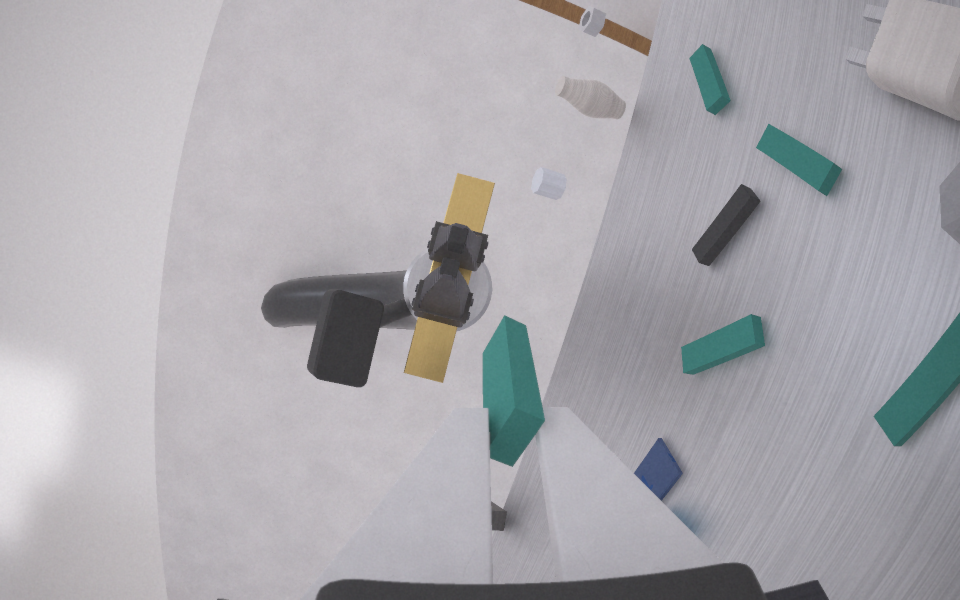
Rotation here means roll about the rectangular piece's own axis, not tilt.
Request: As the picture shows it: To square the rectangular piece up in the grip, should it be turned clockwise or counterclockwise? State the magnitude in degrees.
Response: Counterclockwise, 27°

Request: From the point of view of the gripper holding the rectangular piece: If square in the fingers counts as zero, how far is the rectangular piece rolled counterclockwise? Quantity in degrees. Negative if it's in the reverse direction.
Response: -27

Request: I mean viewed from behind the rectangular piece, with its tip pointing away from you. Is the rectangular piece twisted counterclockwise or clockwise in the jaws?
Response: Clockwise
